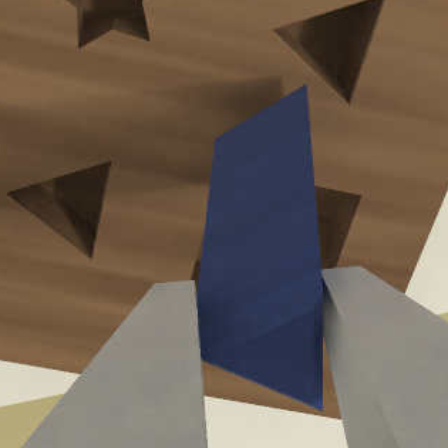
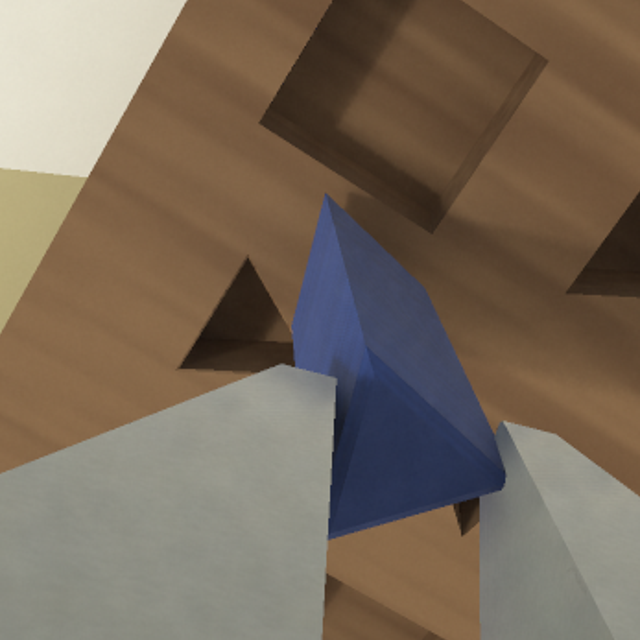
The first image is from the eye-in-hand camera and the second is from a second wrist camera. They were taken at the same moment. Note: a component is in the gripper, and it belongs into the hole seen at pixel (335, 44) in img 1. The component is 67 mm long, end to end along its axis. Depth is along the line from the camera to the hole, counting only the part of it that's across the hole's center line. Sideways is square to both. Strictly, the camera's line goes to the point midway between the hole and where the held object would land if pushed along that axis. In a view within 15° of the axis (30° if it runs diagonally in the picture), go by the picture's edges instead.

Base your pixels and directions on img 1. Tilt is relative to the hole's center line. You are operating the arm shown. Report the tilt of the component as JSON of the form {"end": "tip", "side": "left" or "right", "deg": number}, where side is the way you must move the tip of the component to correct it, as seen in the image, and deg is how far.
{"end": "tip", "side": "left", "deg": 6}
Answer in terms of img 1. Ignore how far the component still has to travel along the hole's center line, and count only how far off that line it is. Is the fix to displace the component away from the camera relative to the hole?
No
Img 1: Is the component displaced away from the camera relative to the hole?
Yes
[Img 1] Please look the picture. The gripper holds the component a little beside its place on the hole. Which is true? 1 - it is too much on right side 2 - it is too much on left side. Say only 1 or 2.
2
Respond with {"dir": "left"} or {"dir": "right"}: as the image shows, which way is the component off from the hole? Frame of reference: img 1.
{"dir": "left"}
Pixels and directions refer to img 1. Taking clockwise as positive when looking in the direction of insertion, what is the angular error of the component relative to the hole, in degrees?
-18°
